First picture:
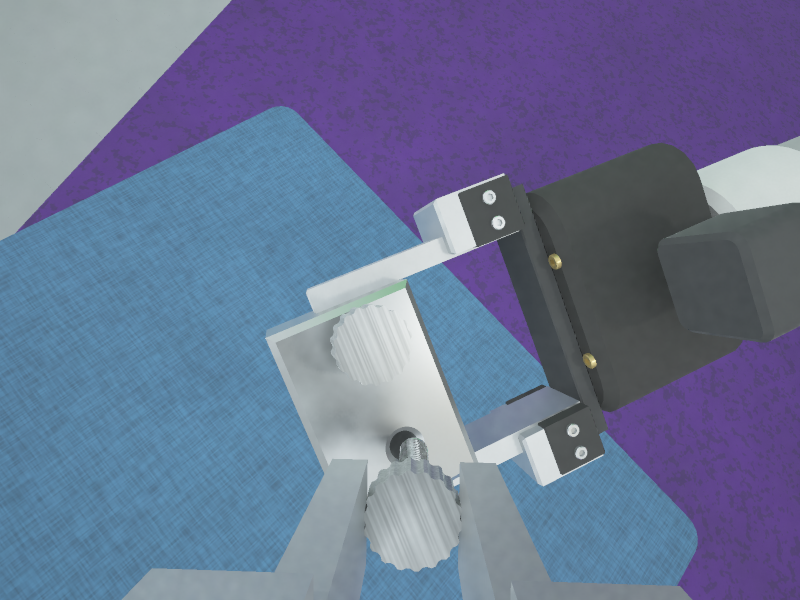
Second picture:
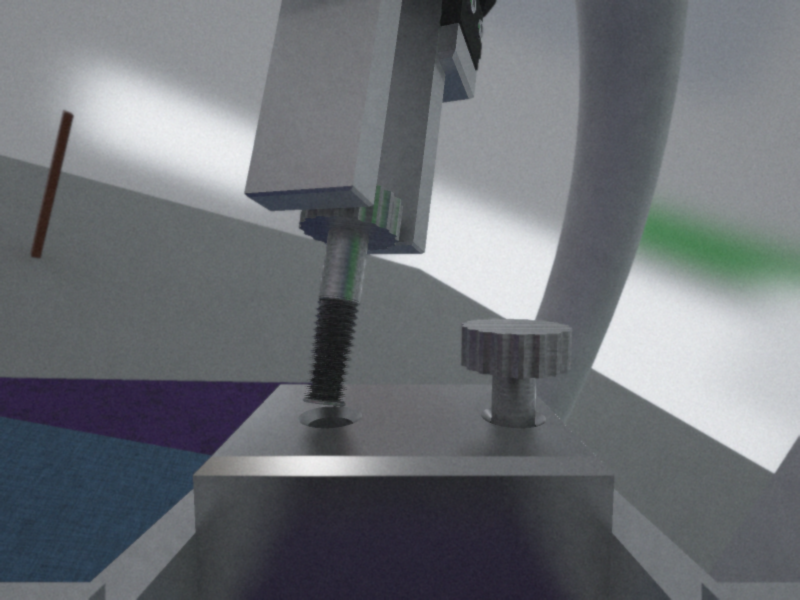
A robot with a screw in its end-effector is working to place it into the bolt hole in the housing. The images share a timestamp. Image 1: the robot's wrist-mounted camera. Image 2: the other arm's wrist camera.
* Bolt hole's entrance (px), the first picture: (405, 447)
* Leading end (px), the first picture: (413, 451)
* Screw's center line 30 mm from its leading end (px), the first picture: (412, 500)
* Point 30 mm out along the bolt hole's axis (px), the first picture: (444, 492)
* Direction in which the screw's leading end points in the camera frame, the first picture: [0.03, -0.01, 1.00]
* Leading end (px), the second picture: (323, 403)
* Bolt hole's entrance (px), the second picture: (330, 416)
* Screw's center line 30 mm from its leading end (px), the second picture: (347, 243)
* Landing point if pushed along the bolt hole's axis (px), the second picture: (324, 419)
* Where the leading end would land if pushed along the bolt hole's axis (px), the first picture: (410, 447)

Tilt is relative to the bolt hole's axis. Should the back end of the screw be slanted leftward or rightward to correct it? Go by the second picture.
It should be slanted leftward.

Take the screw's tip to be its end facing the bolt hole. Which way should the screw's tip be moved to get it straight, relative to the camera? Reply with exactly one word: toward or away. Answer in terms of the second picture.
away

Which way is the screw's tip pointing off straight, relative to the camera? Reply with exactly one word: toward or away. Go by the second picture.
toward

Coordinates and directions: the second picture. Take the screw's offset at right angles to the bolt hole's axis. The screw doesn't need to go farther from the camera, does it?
Yes, it does.

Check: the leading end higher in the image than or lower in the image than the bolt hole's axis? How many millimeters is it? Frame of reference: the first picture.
Lower, 0.4 mm

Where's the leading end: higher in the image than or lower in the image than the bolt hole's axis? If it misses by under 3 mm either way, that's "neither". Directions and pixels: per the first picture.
neither

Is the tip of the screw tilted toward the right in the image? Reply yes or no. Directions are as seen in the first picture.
yes

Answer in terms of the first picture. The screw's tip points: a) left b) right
b
